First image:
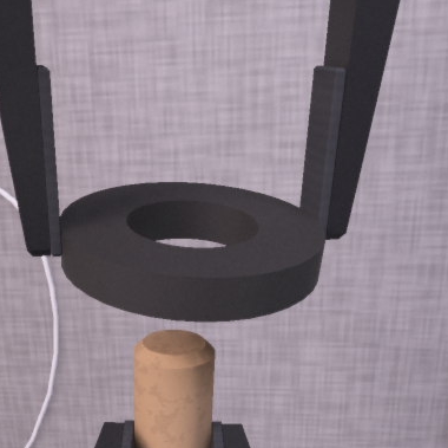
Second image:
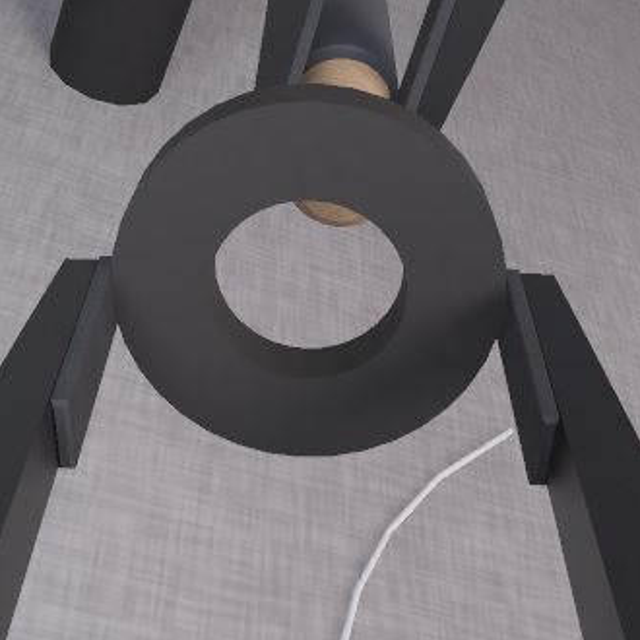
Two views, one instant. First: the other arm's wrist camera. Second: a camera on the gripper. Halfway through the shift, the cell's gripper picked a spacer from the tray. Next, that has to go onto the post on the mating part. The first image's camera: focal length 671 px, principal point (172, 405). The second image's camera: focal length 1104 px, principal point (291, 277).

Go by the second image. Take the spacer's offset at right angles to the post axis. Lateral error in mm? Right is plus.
-4 mm
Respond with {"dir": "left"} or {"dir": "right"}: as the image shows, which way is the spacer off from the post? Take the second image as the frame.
{"dir": "left"}
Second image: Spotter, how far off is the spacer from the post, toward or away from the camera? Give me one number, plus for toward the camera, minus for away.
-5 mm
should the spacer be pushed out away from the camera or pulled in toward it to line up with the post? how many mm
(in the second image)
pulled in toward the camera, 5 mm
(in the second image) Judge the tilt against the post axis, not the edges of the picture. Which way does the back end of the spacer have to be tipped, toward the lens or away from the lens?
Away from the lens
